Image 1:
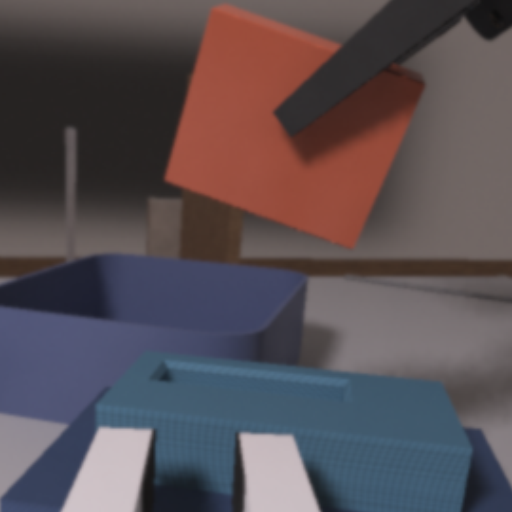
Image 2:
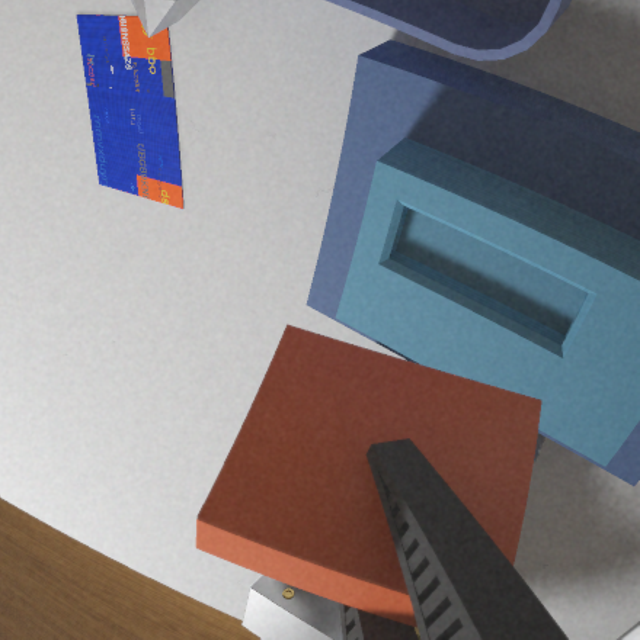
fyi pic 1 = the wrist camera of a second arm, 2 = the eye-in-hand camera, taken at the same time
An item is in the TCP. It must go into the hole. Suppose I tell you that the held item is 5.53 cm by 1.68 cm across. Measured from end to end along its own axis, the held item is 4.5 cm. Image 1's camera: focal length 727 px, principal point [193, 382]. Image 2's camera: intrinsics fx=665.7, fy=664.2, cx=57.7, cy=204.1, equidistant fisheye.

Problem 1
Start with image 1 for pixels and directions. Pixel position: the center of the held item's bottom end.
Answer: [262, 206]
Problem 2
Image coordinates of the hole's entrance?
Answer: [251, 379]
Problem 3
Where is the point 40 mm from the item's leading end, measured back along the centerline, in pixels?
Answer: [313, 62]
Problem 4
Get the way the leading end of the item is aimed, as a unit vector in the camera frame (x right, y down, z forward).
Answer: [-0.28, 0.79, 0.54]
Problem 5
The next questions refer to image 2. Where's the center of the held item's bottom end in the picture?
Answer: [406, 385]
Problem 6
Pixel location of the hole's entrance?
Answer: [483, 278]
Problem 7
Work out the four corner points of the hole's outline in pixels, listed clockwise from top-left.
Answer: [401, 208], [587, 297], [560, 349], [386, 261]
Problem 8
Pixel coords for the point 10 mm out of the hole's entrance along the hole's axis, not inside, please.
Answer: [472, 296]
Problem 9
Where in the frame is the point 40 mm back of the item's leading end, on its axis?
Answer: [348, 563]
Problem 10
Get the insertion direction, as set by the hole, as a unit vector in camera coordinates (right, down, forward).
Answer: [0.75, -0.37, 0.56]
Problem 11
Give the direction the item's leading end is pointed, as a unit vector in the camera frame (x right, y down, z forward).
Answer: [0.51, -0.63, 0.58]
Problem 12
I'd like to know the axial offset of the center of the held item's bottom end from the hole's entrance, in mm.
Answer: 51.6 mm
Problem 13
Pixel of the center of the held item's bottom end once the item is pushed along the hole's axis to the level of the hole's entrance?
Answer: [480, 272]
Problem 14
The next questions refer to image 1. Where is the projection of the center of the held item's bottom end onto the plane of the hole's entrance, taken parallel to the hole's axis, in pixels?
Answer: [247, 378]
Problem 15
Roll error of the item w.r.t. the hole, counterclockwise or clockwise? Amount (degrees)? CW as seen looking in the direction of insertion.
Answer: 0°
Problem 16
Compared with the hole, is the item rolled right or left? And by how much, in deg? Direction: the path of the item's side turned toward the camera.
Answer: 0°
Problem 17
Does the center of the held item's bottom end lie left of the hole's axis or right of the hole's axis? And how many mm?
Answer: left, 1.2 mm
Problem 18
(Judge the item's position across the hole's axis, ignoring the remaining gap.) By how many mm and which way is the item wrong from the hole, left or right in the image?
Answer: 1.2 mm left
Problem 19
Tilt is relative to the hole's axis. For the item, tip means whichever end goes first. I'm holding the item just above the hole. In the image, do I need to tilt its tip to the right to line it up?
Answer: Yes
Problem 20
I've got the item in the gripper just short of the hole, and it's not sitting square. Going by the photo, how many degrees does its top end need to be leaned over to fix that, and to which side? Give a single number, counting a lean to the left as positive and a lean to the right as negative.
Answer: 15°
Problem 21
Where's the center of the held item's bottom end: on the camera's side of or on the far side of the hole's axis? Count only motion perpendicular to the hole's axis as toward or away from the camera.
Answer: far side
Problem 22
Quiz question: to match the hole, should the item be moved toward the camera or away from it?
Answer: Toward it
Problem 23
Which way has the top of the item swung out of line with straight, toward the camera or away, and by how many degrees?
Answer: Toward the camera, 14°
